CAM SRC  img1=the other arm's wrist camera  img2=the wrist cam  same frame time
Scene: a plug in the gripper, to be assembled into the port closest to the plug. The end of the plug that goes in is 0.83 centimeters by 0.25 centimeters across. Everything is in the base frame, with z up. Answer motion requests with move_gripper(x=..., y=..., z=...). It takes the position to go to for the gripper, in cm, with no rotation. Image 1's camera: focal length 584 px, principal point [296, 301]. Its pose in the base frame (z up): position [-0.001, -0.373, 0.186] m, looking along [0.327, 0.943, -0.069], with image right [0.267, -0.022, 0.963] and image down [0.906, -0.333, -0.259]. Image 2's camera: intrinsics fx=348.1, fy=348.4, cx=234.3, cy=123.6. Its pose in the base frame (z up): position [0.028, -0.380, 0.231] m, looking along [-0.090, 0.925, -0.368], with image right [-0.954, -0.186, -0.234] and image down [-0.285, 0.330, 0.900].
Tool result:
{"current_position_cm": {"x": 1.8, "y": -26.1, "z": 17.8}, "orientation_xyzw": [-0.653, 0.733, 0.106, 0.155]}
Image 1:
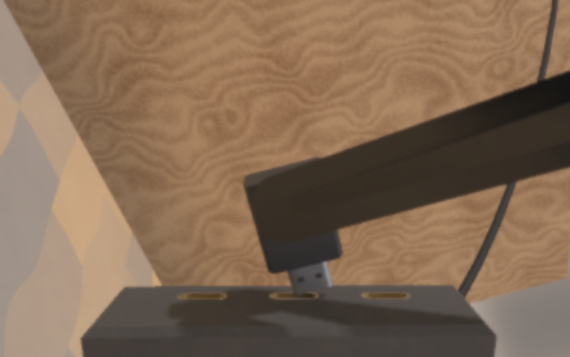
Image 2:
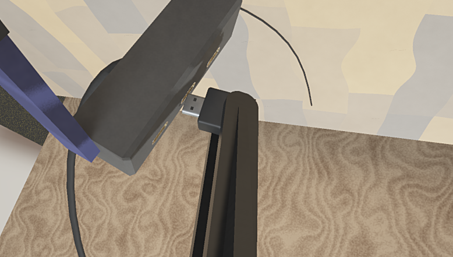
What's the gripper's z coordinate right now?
17.8
